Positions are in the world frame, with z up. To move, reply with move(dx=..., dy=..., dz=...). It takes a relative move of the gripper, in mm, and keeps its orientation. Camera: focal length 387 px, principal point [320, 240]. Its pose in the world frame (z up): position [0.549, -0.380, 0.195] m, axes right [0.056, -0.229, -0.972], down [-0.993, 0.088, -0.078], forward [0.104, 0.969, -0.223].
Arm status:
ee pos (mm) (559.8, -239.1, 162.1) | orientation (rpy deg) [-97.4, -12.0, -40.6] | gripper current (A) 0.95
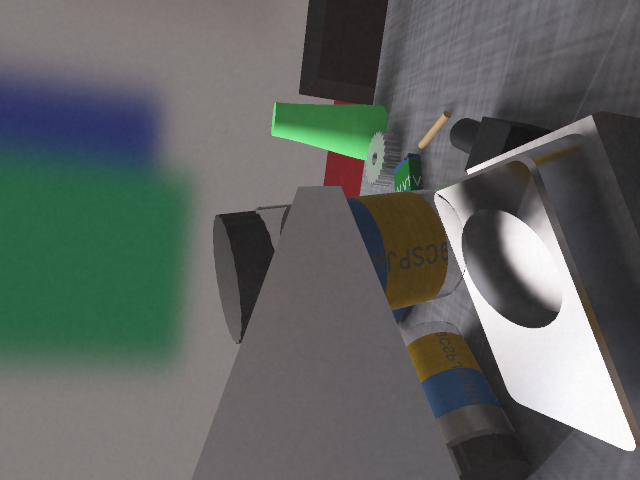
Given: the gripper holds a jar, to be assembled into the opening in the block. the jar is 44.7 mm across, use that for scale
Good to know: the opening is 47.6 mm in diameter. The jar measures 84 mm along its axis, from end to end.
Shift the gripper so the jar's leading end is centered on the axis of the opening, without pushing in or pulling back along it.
move(dx=-15.7, dy=-18.7, dz=-7.3)
